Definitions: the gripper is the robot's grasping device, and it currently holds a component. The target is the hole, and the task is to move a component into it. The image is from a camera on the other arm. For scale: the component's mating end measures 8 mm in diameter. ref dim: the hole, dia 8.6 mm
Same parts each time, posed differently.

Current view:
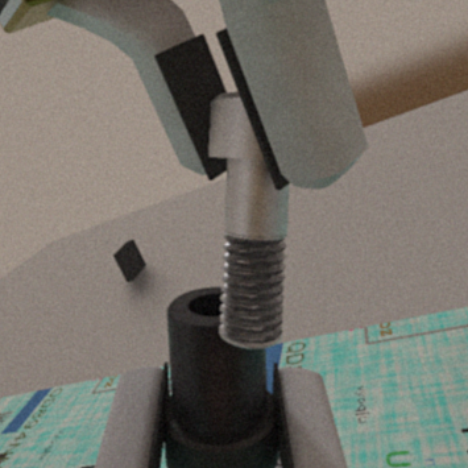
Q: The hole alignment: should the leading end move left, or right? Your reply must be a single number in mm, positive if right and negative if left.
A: -4.6
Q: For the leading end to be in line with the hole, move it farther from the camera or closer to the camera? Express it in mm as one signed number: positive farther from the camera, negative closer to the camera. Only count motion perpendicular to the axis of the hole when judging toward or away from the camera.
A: 12.4

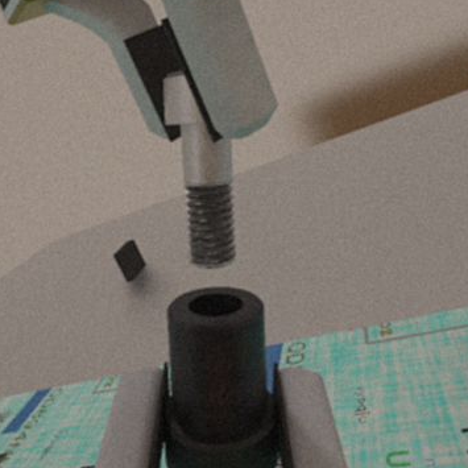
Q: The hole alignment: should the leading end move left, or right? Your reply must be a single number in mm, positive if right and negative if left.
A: 0.2
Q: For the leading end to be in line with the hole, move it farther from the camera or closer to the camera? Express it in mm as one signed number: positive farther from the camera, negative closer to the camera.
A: -2.9

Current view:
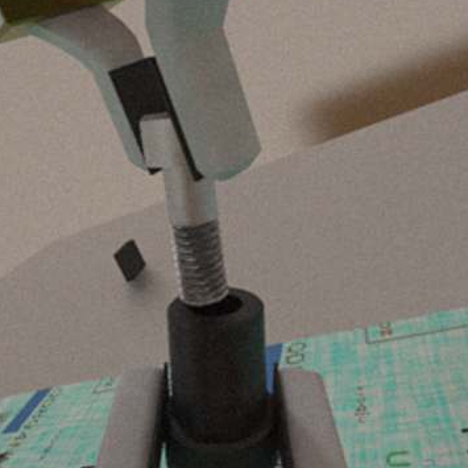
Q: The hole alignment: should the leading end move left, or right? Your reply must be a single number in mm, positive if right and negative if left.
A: 1.7
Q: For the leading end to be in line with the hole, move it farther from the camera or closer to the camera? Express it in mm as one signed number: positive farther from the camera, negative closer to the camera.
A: -2.7

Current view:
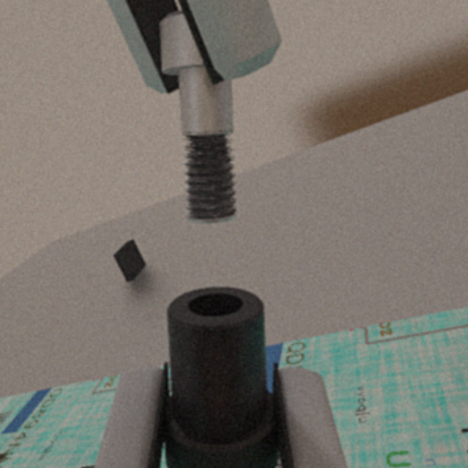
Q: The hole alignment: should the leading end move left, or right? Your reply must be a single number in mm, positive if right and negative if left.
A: 0.0
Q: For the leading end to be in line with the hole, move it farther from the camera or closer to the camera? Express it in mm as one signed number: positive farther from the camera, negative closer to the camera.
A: 0.0

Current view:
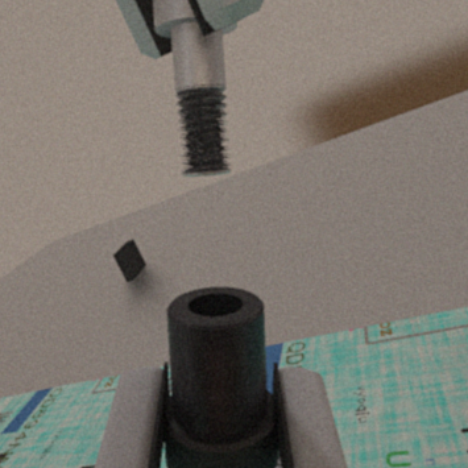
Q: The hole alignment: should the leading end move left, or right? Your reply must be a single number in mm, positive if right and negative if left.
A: 0.4
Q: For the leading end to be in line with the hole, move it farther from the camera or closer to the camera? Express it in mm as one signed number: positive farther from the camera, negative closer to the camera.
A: -1.4

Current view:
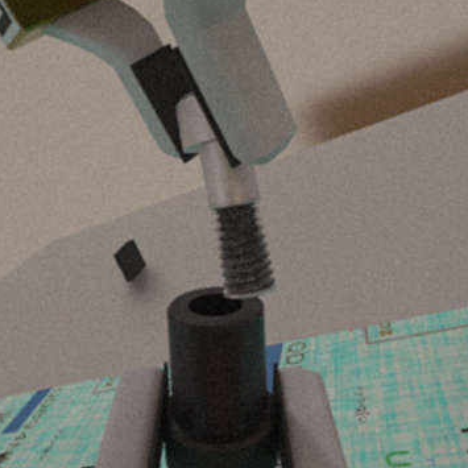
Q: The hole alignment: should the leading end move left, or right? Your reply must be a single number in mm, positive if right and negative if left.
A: -5.3
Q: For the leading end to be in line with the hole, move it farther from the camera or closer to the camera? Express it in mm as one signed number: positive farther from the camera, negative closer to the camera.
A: 3.6

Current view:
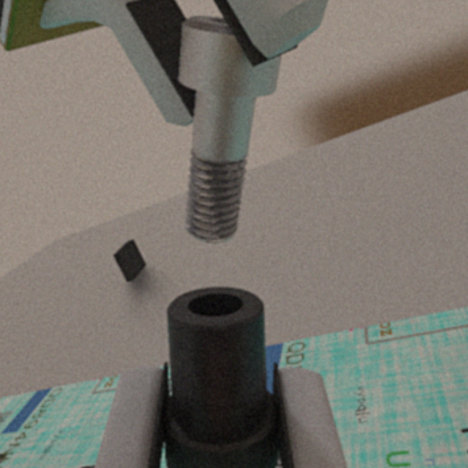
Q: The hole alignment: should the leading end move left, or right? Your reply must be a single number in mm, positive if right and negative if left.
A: 0.2
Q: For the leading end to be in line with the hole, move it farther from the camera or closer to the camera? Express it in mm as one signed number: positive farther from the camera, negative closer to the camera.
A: 1.3

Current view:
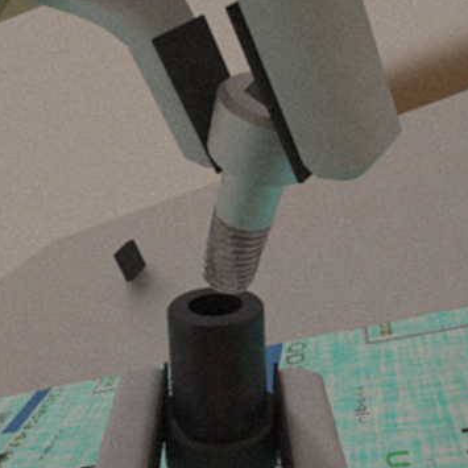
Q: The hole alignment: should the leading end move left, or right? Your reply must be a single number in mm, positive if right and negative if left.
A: -2.0
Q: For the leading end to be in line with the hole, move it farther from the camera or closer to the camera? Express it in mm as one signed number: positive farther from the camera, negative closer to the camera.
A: 2.6
